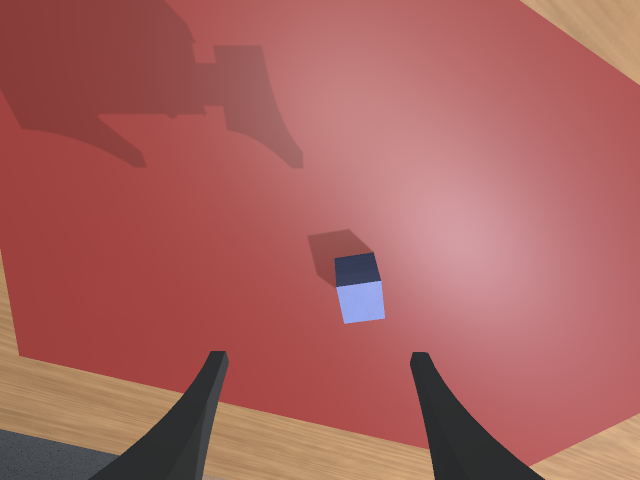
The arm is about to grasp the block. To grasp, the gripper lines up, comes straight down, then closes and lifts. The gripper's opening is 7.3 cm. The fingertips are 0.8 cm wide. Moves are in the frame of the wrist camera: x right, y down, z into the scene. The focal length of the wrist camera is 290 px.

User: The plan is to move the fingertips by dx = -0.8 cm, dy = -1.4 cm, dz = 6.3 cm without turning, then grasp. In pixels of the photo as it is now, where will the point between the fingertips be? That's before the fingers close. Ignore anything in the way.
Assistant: (305, 292)

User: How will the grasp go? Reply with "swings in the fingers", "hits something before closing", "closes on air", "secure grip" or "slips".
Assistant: hits something before closing

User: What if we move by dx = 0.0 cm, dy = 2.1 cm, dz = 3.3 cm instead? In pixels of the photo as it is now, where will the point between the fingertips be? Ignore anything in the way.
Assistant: (319, 372)

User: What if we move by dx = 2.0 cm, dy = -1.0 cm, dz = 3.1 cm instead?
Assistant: (359, 312)

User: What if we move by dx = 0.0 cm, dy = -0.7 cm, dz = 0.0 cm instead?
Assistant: (319, 338)

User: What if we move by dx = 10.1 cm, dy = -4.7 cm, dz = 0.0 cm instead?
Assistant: (572, 237)

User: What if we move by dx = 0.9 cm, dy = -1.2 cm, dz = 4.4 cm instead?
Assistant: (336, 301)

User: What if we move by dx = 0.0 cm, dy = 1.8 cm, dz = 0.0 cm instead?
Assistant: (319, 400)

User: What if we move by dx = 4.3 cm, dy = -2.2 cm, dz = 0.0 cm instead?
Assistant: (427, 302)
